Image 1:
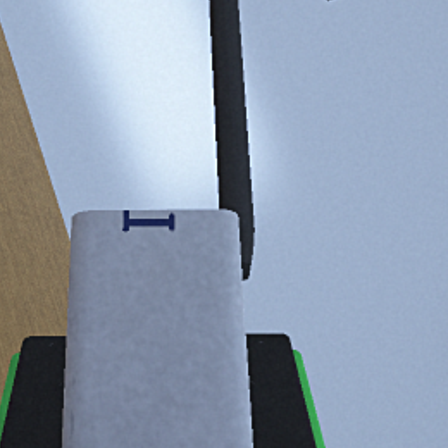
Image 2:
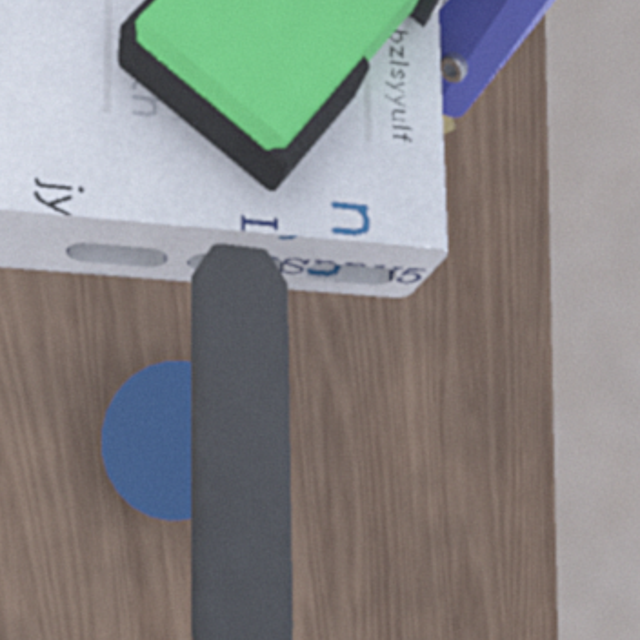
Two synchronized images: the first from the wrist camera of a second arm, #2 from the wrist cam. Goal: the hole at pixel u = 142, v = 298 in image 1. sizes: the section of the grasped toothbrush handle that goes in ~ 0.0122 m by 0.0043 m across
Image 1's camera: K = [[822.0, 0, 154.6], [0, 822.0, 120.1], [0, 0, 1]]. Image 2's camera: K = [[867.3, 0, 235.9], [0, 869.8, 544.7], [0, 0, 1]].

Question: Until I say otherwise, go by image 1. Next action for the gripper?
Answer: Twist the grasped toothbrush handle 4 deg counterclockwise, as seen from its back end. Shift the grasped toothbrush handle 12.2 mm left and 2.6 mm closer to the camera. Then slide it straight in.

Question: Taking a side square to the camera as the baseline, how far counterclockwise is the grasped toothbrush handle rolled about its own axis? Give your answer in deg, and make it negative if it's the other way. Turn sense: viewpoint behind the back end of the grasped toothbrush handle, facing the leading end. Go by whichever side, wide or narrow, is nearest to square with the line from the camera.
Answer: 2
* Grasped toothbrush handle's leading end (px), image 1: (239, 271)
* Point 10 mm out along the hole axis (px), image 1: (142, 222)
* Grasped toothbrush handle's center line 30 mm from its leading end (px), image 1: (227, 73)
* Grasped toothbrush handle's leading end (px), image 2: (239, 250)
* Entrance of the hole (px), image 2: (236, 265)
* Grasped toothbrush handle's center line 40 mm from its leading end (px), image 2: (242, 574)
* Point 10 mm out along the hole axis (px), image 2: (237, 334)
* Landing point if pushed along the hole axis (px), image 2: (239, 219)
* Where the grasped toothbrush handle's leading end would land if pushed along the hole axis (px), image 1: (241, 302)
